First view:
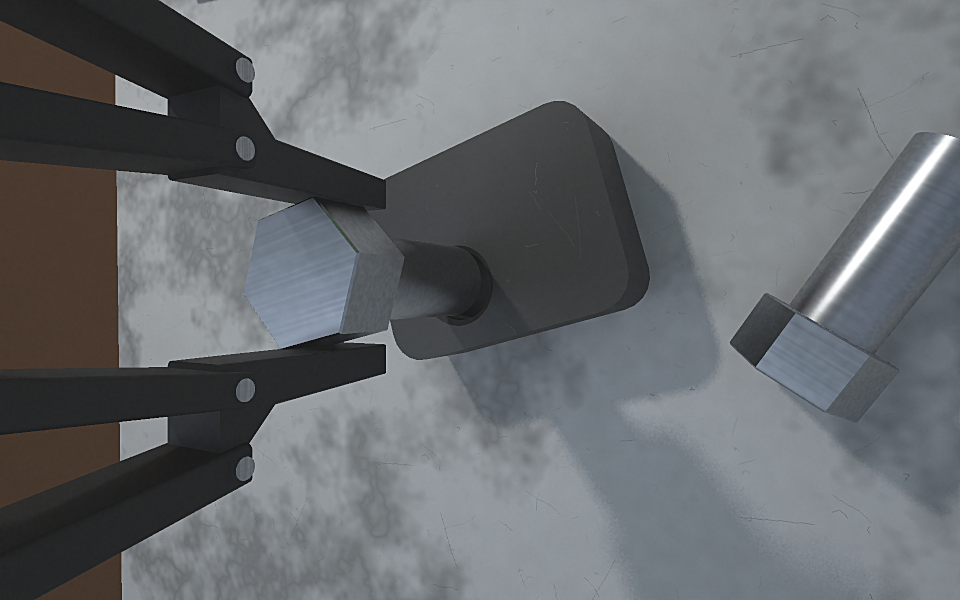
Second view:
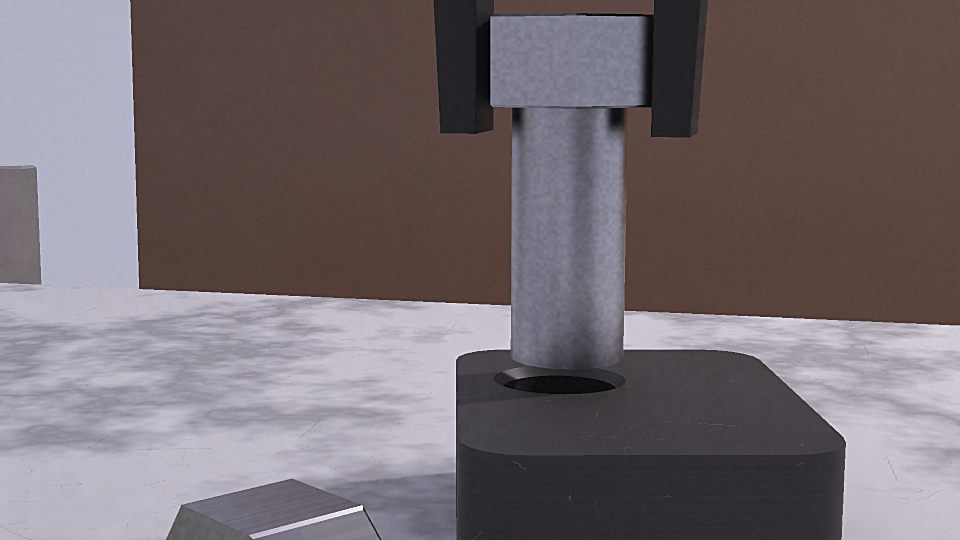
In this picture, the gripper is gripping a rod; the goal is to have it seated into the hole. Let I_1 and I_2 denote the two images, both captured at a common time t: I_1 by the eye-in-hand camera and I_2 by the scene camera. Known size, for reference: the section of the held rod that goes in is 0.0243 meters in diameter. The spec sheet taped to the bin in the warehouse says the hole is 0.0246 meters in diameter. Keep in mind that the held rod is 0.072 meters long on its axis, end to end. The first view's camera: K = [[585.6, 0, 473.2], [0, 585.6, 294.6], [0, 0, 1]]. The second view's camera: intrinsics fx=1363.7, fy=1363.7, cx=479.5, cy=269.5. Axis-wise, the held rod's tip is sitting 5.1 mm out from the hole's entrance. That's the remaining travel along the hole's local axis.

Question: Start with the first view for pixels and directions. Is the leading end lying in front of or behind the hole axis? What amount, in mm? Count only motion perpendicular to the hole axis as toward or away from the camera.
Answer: 0.1 mm in front
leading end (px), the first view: [450, 280]
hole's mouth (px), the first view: [457, 285]
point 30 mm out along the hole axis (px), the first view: [407, 284]
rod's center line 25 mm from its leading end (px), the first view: [409, 279]
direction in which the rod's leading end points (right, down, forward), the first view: [0.47, 0.00, 0.88]
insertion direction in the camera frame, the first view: [0.48, 0.00, 0.87]
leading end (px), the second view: [566, 356]
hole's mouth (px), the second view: [559, 378]
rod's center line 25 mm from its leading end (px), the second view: [568, 241]
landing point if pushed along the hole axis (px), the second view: [566, 379]
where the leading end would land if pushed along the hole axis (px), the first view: [457, 281]
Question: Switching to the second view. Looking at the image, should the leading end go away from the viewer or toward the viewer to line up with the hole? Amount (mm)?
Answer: 0.5 mm away
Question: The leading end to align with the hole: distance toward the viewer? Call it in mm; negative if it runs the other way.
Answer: -0.5
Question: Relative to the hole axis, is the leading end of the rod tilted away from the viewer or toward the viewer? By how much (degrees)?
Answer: 1° away
